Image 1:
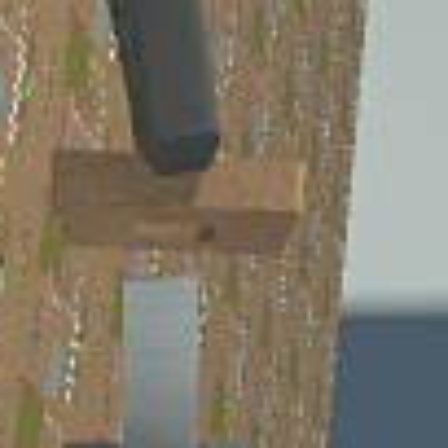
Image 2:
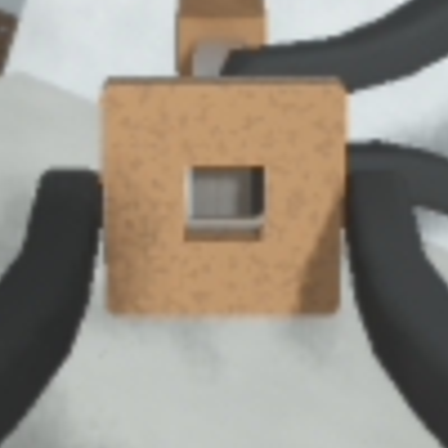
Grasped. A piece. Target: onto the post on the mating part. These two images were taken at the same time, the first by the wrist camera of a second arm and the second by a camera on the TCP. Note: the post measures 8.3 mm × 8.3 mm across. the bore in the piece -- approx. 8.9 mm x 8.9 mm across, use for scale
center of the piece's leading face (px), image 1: (174, 232)
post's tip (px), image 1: (159, 281)
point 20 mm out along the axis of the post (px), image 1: (160, 105)
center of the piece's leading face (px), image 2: (222, 190)
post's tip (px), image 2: (222, 188)
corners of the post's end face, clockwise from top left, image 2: (192, 160), (251, 160), (250, 215), (193, 215)
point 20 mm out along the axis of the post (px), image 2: (222, 251)
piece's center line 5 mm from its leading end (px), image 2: (223, 203)
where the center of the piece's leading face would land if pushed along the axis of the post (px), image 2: (222, 174)
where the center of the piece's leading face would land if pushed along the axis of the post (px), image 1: (174, 281)
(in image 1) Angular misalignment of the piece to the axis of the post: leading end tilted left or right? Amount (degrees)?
3° left
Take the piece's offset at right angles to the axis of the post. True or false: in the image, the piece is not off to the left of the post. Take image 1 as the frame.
True
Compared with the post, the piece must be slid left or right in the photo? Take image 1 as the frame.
Left
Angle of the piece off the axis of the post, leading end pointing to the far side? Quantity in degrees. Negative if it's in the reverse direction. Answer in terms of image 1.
0
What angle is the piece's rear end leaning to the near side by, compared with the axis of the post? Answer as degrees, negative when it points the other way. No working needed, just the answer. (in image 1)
0
